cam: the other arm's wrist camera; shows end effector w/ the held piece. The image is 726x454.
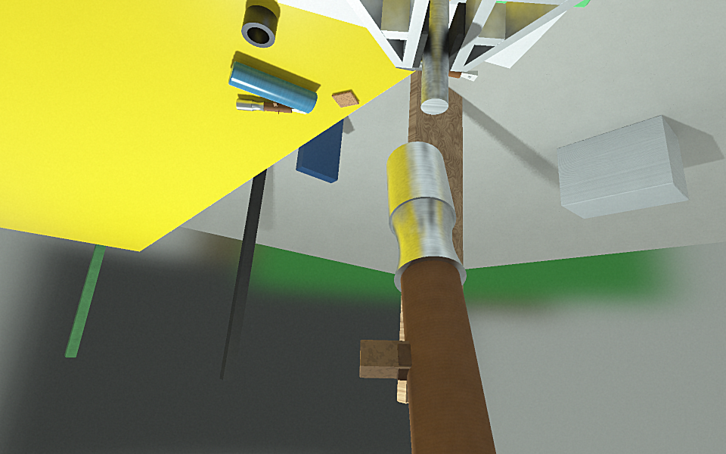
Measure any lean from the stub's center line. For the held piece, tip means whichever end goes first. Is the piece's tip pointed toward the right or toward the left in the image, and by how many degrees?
Toward the left, 6°
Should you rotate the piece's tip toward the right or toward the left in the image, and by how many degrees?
Toward the right, 6°
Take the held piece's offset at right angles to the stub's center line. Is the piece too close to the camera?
Yes.
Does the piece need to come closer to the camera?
No.
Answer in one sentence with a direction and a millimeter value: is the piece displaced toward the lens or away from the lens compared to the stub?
It is displaced 2.4 mm toward the lens.
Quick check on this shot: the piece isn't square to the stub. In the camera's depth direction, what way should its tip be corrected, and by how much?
Toward the camera, 27°
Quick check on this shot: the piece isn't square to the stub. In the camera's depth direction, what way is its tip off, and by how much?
Away from the camera, 27°
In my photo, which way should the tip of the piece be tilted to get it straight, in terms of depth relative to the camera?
Toward the camera
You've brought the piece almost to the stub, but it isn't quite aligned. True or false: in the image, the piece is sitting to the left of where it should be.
True
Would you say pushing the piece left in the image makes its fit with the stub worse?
Yes
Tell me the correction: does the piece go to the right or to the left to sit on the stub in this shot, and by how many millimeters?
To the right, 4.1 millimeters
